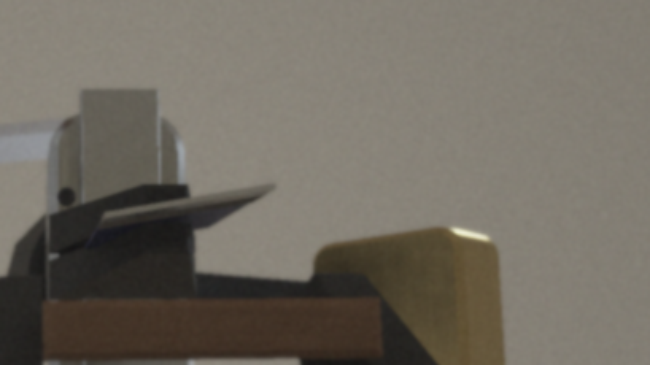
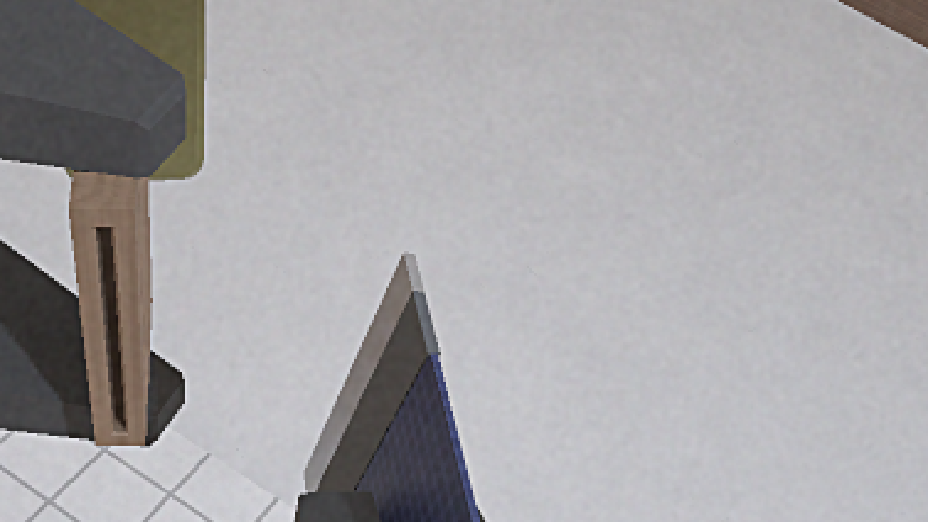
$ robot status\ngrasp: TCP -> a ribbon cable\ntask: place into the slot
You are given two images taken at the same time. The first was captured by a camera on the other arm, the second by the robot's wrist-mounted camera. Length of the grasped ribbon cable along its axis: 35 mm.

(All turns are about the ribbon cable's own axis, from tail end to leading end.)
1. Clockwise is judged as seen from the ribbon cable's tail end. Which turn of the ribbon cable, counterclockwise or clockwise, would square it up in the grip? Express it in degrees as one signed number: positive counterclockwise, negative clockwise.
10
